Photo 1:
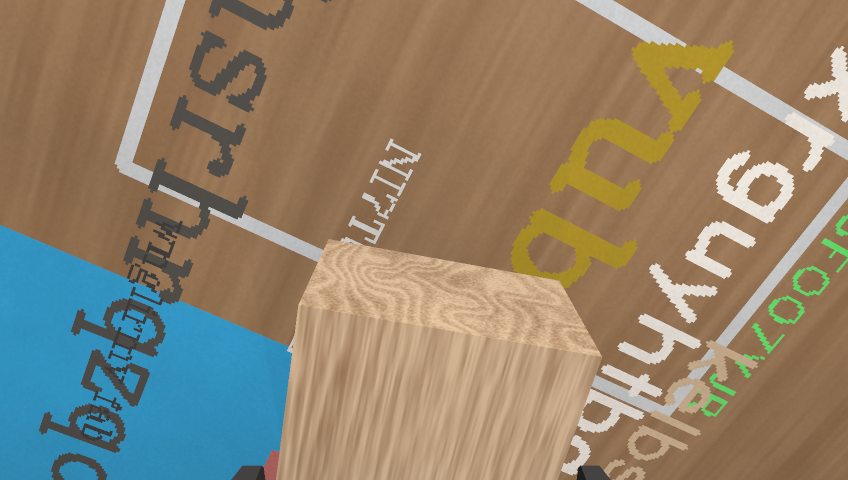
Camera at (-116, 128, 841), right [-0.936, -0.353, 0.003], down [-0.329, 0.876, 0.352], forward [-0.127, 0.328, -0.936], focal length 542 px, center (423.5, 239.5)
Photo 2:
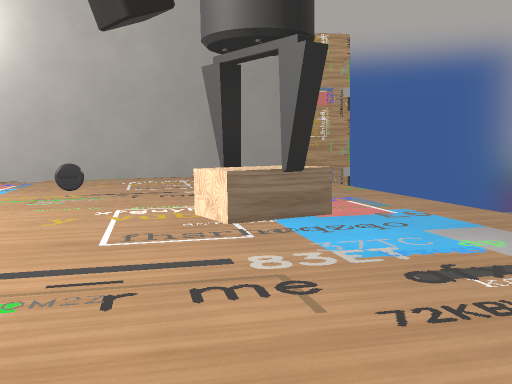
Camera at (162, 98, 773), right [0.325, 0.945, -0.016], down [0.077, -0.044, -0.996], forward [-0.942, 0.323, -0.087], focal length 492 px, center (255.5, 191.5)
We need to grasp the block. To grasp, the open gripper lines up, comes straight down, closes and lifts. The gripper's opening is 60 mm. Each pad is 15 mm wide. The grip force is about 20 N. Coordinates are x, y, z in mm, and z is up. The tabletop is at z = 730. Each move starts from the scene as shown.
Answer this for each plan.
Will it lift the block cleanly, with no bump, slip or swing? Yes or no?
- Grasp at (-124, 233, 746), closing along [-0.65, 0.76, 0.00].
No
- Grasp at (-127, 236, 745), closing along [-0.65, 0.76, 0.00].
No
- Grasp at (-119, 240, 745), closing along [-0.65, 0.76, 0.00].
No
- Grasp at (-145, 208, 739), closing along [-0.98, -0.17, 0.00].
Yes
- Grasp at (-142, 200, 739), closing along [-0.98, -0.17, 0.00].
Yes
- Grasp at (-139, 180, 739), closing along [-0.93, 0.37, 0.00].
No
